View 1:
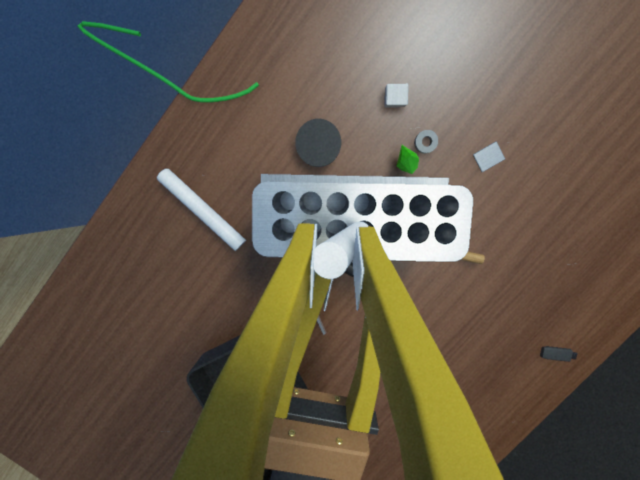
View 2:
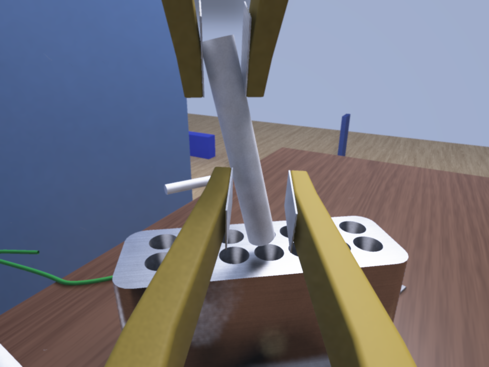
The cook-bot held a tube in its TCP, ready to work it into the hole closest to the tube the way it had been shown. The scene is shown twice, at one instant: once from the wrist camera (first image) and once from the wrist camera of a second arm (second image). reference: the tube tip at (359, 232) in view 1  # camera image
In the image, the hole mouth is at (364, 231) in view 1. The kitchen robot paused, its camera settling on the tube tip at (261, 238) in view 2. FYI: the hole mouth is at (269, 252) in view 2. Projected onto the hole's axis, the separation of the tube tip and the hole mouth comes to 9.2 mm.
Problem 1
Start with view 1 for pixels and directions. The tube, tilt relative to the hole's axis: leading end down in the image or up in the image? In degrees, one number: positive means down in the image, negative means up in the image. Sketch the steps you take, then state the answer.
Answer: Leading end at (359, 232)
50 mm back along its center line: (349, 241)
If it were straight, that would be at (367, 243)
The difference has a component of 1.1 px up in the image
At about 1.66 px/mm, that's 1.1 / 1.66 = 0.7 mm
Its back end leans asin(0.7 / 50) = 1° that way, so its leading end points down in the image
So: 1
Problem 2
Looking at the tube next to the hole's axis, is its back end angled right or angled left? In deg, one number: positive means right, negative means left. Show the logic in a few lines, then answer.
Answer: Leading end at (359, 232)
50 mm back along its center line: (349, 241)
If it were straight, that would be at (367, 243)
The difference has a component of 18.3 px left
At about 1.69 px/mm, that's 18.3 / 1.69 = 10.8 mm
Its back end leans asin(10.8 / 50) = 12° that way, so its leading end points right
So: -12
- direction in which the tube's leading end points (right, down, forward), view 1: [0.23, -0.13, 0.96]
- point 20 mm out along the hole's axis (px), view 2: (270, 222)
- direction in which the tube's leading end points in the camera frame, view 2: [0.21, 0.90, 0.39]
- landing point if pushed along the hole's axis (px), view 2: (261, 252)
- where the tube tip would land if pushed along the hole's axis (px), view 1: (358, 230)
